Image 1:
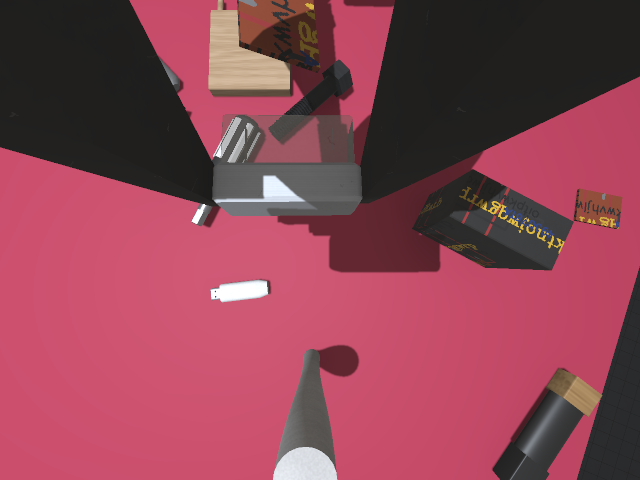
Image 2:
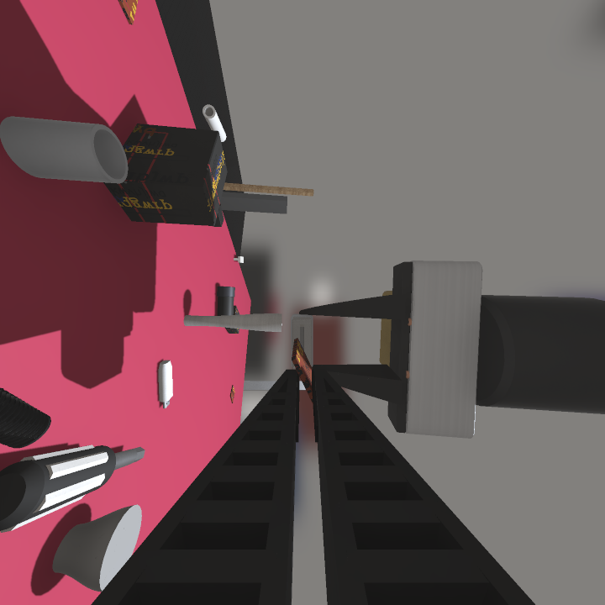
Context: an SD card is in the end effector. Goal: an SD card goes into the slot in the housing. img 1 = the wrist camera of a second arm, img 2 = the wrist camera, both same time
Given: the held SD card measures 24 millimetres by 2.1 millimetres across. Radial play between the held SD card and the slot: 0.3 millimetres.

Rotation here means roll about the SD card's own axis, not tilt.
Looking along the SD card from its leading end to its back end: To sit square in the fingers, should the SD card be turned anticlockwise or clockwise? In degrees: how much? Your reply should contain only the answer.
anticlockwise, 24.7°
